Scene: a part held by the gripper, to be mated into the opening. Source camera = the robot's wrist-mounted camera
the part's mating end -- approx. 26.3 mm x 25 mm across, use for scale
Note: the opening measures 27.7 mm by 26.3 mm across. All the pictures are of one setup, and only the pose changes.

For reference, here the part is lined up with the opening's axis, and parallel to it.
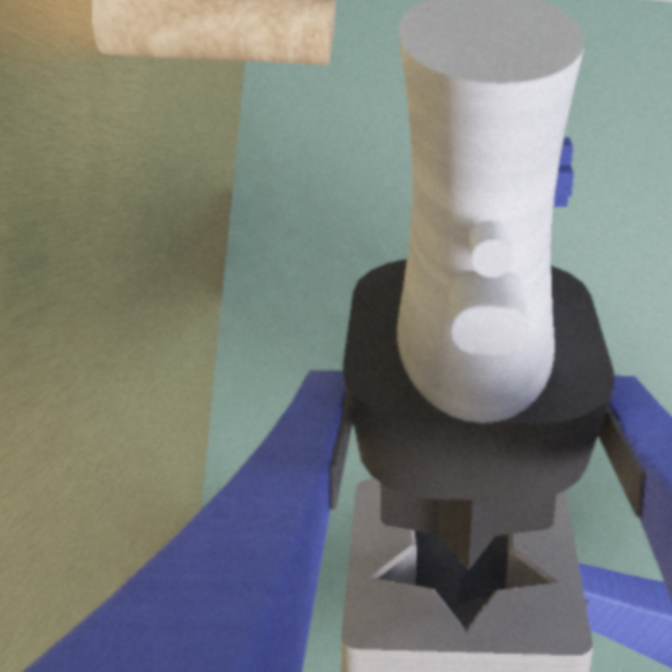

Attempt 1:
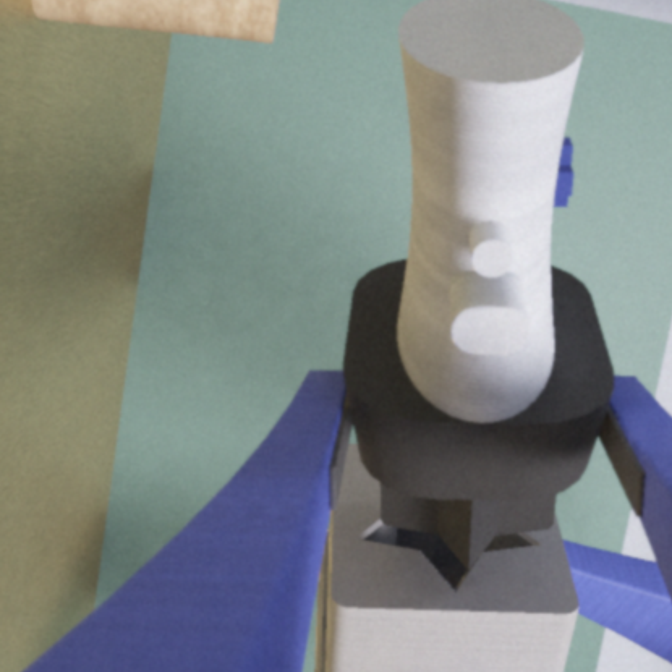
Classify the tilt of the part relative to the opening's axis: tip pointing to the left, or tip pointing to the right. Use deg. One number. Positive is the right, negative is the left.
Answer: 4
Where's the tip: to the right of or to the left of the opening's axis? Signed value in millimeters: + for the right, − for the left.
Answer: 3
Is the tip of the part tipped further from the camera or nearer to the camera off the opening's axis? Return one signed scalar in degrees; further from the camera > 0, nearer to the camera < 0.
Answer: 1
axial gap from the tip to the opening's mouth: 6 mm

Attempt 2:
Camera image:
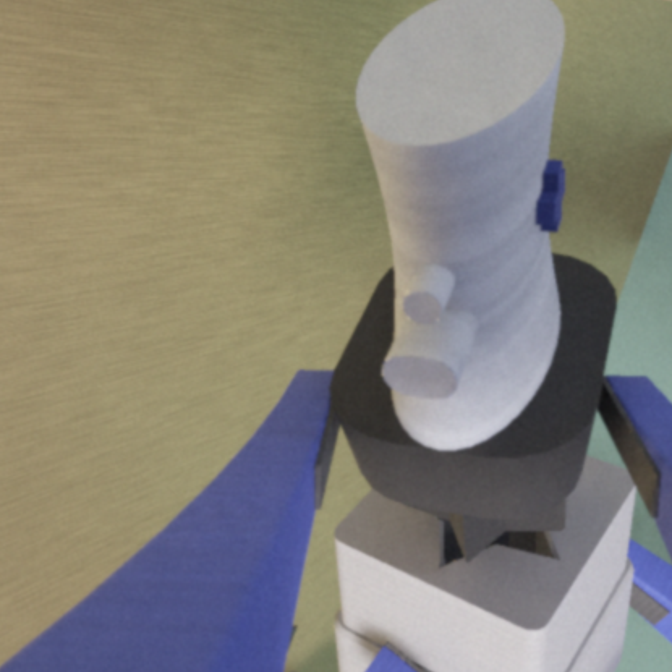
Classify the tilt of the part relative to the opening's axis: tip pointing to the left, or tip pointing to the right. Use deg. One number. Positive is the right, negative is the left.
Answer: 3
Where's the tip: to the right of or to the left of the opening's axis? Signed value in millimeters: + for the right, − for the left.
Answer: 0
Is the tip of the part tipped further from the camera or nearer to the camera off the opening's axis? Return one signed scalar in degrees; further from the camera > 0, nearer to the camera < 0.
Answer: 5
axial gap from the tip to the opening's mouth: 3 mm

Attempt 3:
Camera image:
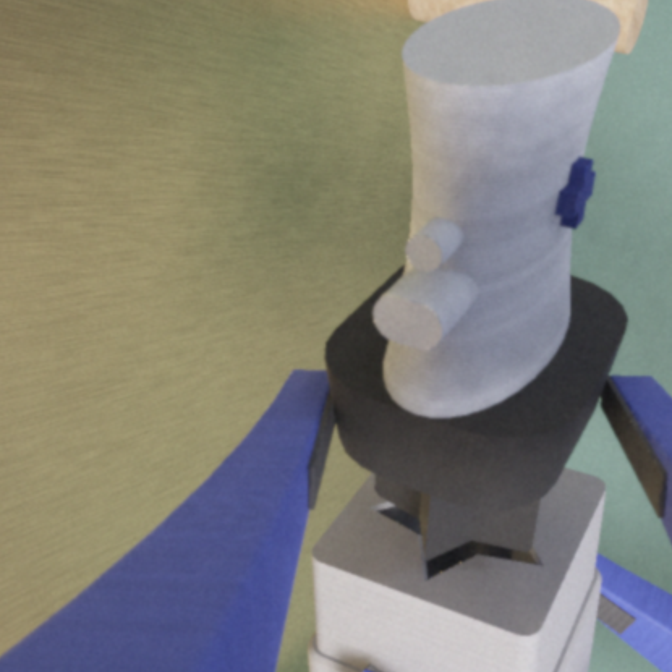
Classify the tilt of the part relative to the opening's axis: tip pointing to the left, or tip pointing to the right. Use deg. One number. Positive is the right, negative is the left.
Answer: -3
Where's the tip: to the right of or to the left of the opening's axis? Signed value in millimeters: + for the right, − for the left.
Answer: -1
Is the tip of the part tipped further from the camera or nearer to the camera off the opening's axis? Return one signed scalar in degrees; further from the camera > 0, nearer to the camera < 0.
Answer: 1
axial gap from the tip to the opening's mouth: 4 mm

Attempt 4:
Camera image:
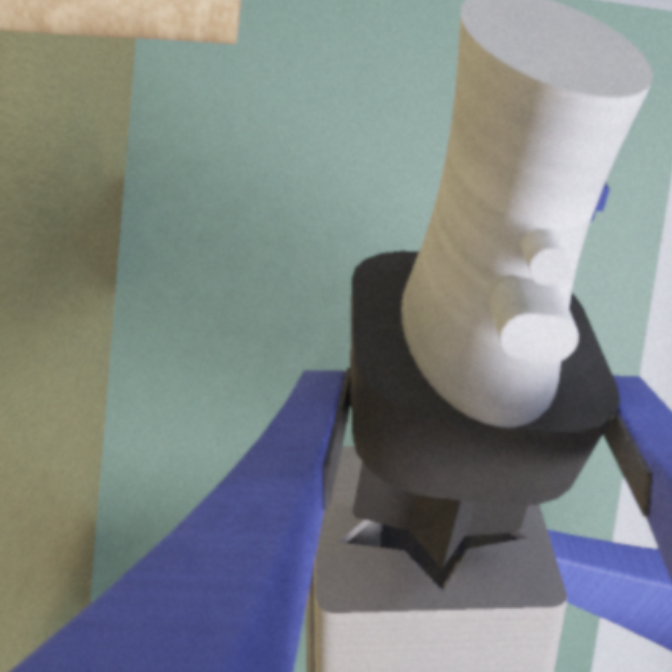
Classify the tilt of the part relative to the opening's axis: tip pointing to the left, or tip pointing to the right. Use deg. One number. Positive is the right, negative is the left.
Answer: -7
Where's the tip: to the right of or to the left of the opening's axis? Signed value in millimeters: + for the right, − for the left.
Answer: 0
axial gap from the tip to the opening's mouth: 4 mm

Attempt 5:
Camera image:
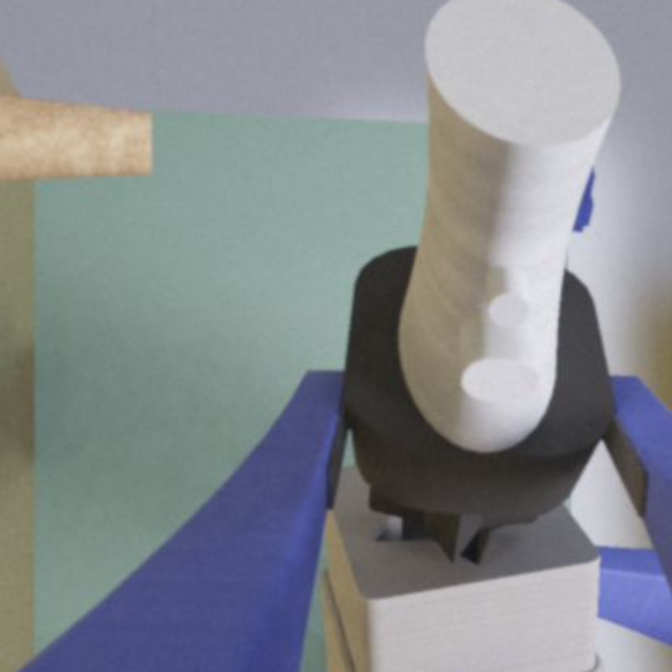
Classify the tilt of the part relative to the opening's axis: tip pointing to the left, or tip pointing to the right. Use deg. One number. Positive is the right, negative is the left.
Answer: -7
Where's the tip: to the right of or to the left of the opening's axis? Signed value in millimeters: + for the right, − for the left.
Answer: 0
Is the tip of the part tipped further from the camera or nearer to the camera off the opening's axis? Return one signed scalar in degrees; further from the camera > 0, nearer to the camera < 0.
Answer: 17
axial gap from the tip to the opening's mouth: 4 mm

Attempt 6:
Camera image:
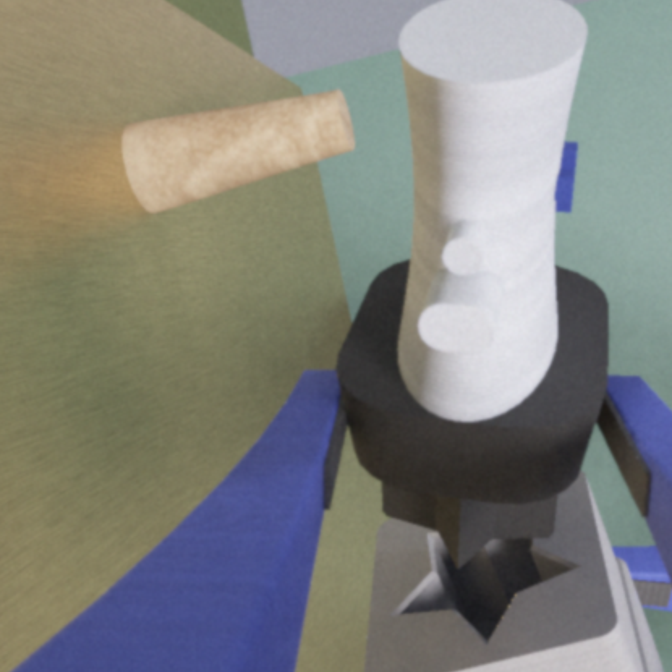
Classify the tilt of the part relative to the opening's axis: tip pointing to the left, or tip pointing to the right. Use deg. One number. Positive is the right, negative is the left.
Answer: -19
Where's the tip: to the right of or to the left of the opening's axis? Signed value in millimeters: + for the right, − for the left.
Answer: 2
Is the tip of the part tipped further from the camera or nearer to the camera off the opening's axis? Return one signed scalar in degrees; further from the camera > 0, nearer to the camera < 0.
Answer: 9
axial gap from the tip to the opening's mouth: 7 mm
